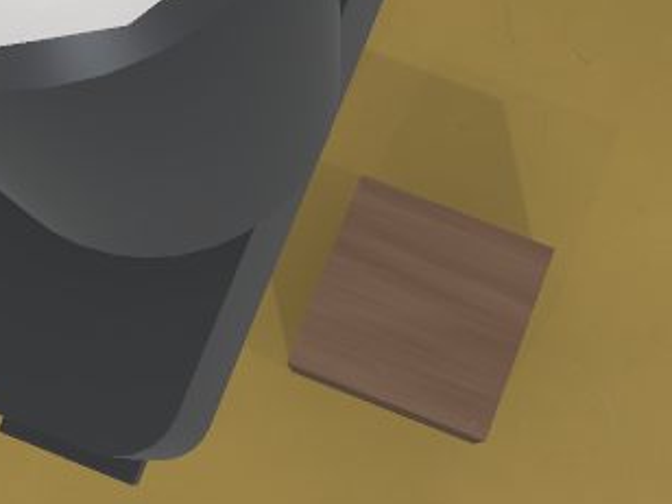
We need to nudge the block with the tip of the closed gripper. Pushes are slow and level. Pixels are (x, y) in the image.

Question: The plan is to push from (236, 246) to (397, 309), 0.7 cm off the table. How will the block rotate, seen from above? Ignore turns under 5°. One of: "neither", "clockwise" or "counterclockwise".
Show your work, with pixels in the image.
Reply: In the image, it goes mostly right.
The center of mass is at (418, 312).
The push's line passes through the center of mass.
Pushing right, through the center of mass, slides it with almost no turn.
Answer: neither
